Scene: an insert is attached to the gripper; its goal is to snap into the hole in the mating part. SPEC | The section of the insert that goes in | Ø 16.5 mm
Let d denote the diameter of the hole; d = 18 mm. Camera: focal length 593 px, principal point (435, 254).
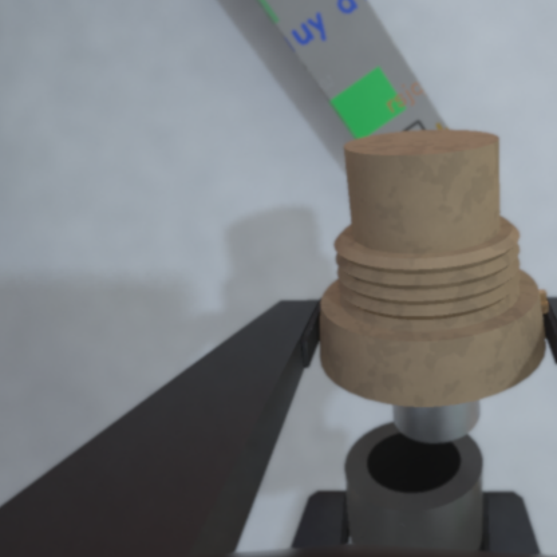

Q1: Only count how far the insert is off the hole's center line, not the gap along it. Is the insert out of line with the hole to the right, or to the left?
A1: right
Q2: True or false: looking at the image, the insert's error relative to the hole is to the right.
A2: True
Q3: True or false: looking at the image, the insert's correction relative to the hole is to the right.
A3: False
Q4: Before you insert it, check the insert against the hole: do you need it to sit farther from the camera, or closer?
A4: Closer
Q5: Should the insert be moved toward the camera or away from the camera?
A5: toward the camera
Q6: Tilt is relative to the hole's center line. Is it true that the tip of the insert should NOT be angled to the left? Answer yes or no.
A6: no
